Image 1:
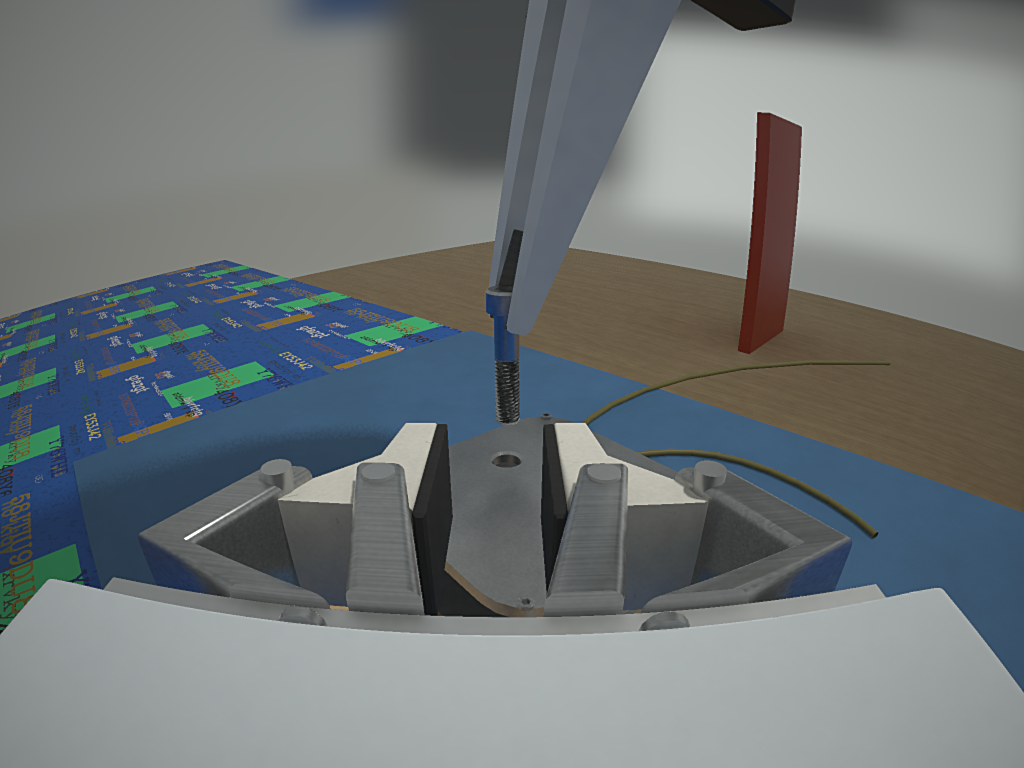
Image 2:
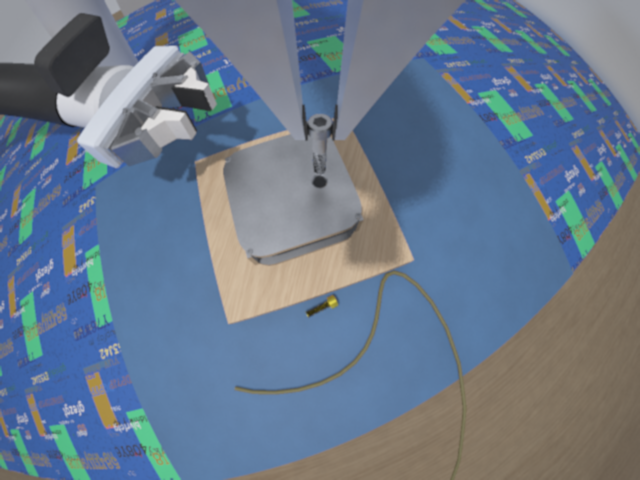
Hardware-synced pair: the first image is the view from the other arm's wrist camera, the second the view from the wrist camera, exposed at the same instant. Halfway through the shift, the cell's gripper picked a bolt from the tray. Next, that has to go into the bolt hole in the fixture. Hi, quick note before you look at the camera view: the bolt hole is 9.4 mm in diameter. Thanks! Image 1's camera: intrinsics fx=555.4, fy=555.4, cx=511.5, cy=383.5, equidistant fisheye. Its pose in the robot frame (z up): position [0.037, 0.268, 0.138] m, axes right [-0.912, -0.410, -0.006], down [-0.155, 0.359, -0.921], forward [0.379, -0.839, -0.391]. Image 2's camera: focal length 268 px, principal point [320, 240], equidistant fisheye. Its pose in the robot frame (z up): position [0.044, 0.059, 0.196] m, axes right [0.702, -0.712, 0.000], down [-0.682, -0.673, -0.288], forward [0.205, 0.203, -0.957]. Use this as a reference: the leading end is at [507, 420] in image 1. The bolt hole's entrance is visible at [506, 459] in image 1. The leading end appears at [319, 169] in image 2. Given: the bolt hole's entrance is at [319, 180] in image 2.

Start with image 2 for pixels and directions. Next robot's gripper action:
It's lined up and straight, so push it straight in.
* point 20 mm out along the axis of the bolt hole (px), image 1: [506, 405]
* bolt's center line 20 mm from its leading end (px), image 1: [507, 362]
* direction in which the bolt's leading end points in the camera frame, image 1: [0.01, 0.92, 0.38]
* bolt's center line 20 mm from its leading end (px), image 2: [319, 150]
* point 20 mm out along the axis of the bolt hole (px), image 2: [319, 164]
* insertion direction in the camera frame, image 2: [0.00, 0.29, 0.96]
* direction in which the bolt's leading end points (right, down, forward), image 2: [-0.01, 0.29, 0.96]
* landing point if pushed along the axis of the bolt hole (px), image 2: [319, 181]
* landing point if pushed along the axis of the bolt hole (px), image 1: [508, 459]
